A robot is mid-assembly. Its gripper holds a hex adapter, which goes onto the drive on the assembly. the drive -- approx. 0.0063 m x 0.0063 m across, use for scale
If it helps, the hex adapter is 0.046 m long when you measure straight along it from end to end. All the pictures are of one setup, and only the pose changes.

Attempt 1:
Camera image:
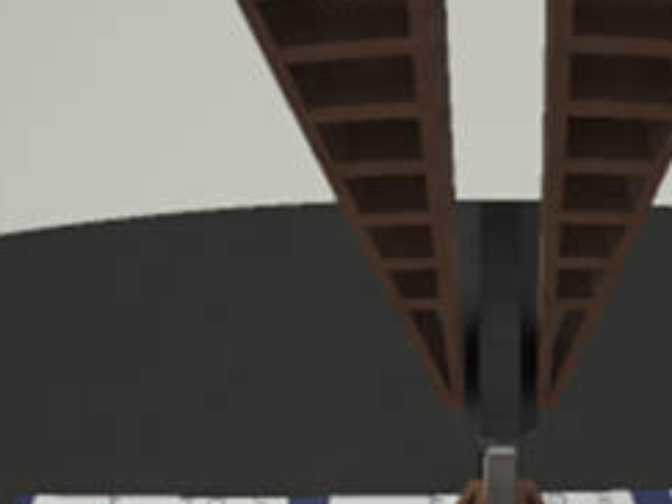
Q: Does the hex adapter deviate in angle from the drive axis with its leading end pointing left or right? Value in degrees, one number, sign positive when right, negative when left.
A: 0

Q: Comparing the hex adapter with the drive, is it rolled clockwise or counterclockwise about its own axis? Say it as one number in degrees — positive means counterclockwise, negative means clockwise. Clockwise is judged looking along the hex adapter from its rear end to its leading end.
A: 0

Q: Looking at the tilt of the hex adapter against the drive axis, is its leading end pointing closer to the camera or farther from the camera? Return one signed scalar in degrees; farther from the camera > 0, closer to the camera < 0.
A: 0

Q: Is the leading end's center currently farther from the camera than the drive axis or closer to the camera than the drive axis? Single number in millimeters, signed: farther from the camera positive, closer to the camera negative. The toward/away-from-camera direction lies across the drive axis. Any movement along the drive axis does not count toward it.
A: 0.0

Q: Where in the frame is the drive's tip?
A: [500, 450]

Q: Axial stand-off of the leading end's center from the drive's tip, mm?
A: 4.3 mm

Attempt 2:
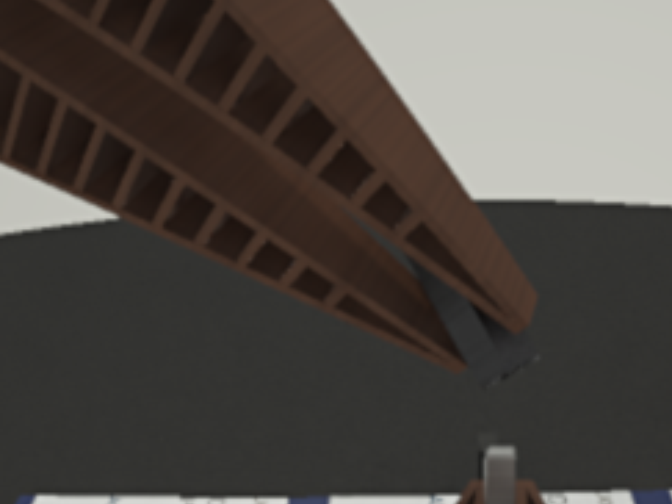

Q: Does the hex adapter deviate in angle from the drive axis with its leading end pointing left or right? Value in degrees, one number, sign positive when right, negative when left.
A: 30

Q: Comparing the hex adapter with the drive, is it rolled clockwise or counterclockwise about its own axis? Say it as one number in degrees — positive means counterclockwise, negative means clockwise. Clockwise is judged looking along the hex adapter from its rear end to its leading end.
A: -30

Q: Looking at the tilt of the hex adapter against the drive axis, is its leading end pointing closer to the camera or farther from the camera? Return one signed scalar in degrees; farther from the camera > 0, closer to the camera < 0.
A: -13

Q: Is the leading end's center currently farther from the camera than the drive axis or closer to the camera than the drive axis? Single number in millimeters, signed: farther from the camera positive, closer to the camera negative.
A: -0.5

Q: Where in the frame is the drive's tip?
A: [500, 450]

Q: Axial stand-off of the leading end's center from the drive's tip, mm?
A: 16.3 mm

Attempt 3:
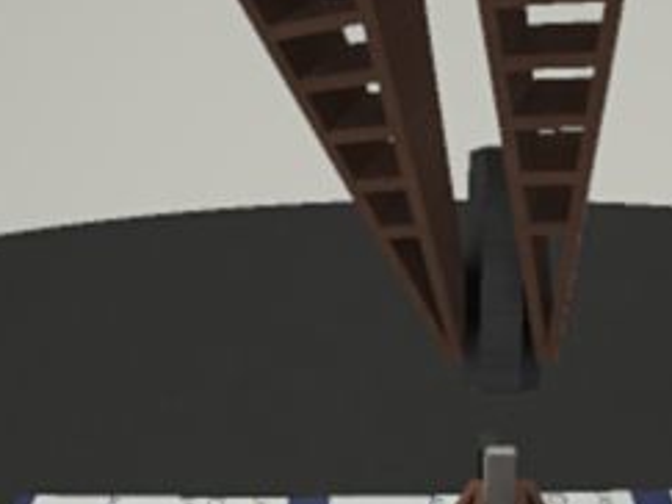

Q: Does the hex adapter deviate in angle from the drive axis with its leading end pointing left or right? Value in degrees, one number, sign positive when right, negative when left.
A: -2

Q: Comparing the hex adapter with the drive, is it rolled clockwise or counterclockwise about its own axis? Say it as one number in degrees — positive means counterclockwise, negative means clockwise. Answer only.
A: -1

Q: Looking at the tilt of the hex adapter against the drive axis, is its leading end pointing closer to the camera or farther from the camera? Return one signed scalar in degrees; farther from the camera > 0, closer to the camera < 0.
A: -2

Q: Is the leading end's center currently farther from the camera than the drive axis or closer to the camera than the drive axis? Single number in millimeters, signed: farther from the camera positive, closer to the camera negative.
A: -4.9

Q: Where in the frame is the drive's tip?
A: [500, 450]

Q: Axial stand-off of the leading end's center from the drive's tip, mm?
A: 14.2 mm

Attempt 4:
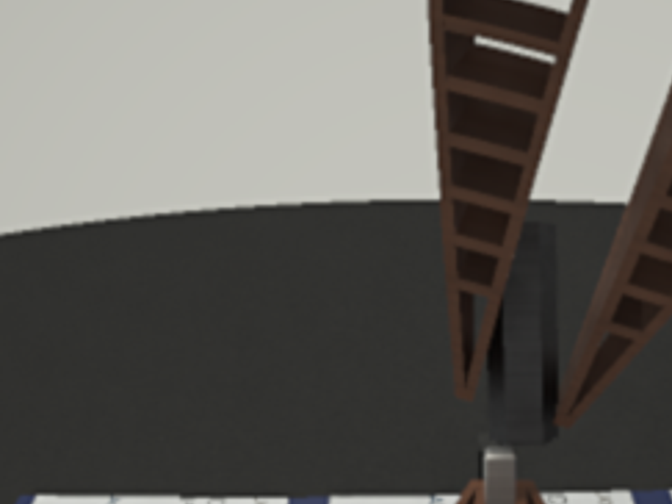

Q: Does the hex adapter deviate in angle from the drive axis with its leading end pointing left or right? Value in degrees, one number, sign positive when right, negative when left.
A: 1

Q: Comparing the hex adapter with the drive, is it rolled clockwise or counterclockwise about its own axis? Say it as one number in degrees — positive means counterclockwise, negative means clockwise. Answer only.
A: 0

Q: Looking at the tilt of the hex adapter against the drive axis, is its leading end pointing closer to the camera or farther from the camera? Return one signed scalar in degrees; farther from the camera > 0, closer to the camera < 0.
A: -2

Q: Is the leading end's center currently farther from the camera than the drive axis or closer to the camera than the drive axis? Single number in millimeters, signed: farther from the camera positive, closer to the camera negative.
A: 7.1

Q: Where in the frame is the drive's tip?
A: [500, 450]

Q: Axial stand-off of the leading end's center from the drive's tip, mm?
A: 0.5 mm

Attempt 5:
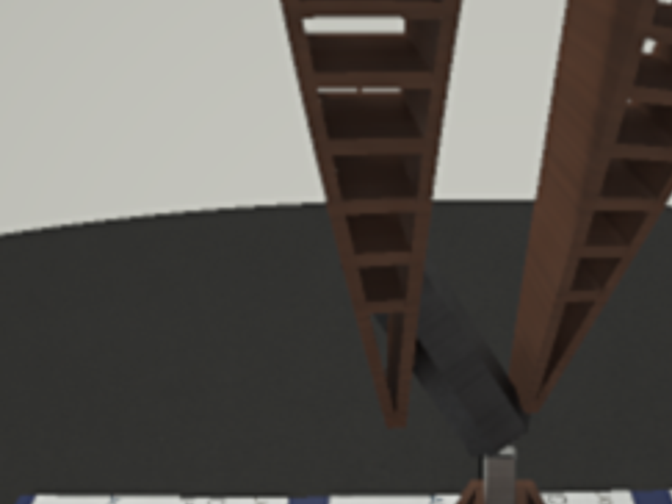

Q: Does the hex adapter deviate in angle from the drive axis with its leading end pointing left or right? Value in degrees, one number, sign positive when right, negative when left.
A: 31

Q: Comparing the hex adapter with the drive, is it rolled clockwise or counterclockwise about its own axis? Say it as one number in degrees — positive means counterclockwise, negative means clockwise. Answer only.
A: 20

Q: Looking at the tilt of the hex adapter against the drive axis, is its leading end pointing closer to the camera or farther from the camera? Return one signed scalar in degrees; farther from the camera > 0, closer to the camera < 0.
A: 10

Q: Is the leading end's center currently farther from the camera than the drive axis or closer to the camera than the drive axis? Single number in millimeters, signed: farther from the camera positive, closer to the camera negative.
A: -3.3

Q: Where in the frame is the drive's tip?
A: [500, 450]

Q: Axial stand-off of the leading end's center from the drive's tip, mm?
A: 4.0 mm

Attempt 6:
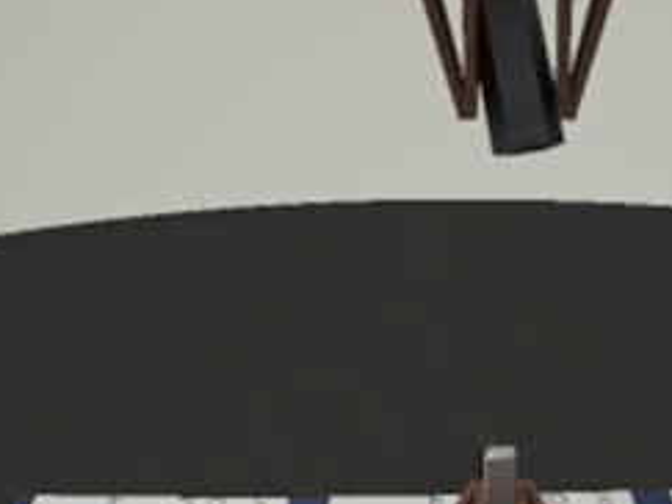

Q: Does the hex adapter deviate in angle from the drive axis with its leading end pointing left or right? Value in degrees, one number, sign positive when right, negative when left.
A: 10

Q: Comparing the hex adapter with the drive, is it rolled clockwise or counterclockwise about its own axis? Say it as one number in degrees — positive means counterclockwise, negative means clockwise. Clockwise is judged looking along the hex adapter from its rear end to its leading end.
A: 0

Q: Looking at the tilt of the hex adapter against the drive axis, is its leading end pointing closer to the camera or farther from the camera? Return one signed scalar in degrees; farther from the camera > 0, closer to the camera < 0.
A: 0

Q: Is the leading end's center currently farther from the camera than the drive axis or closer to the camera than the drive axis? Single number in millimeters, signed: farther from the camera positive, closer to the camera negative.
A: 4.9

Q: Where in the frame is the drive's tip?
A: [500, 450]

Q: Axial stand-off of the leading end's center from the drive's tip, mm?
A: 61.5 mm

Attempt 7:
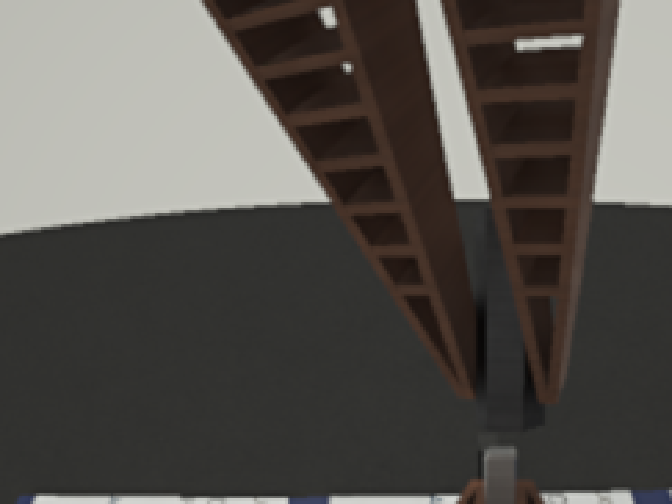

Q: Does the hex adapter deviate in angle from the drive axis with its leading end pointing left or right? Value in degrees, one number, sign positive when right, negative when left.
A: 0

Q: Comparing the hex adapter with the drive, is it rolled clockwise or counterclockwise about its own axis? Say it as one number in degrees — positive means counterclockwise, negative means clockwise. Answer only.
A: -9

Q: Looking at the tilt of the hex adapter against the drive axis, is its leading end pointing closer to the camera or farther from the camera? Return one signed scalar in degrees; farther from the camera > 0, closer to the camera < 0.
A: 0

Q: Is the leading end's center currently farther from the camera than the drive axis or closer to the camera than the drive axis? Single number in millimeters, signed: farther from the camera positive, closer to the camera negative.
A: 7.6

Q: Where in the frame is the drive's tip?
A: [500, 450]

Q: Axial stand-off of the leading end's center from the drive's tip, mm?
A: 3.5 mm

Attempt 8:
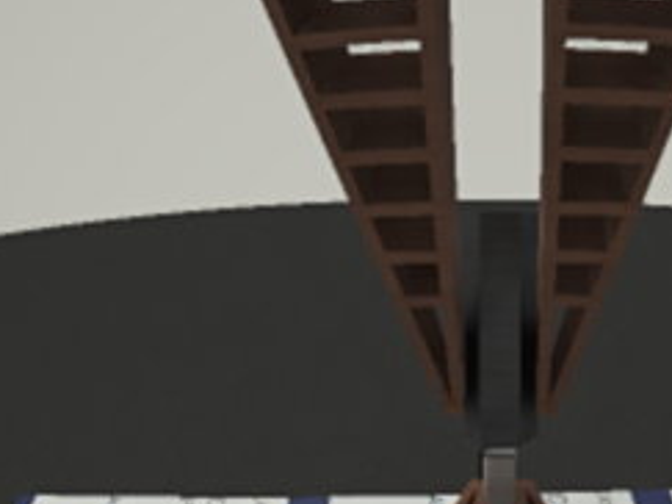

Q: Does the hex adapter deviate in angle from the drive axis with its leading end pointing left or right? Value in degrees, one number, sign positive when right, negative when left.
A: 0

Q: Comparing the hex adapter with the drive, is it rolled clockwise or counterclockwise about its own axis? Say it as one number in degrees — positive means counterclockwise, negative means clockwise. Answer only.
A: 0

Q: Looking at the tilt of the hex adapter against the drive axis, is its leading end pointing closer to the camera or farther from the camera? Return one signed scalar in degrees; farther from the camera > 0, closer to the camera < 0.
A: 0

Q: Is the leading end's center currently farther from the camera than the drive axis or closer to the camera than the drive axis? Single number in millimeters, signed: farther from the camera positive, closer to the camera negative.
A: 0.0

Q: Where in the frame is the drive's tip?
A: [500, 450]

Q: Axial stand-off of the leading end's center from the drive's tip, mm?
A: 2.2 mm
